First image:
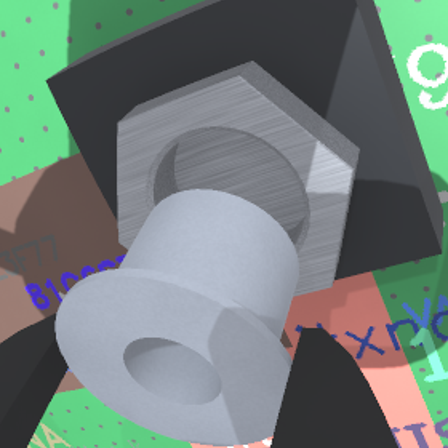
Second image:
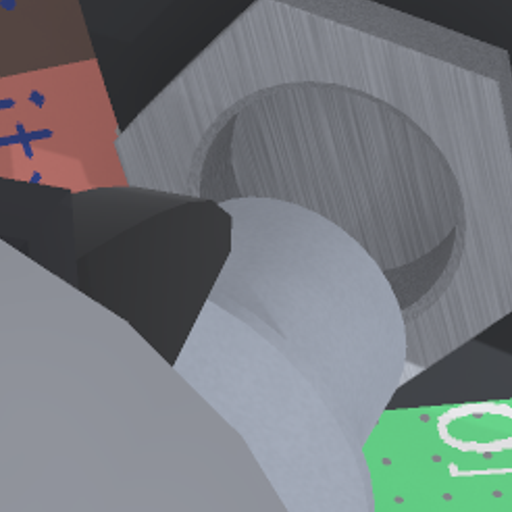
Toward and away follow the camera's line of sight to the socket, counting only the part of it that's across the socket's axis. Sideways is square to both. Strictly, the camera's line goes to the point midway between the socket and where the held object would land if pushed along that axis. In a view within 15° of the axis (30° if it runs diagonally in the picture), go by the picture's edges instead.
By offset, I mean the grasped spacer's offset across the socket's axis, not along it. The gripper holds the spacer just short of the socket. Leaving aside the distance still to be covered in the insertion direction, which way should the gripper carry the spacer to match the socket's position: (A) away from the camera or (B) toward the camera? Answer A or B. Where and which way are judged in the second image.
B
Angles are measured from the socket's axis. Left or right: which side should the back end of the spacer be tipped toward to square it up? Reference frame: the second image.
Right
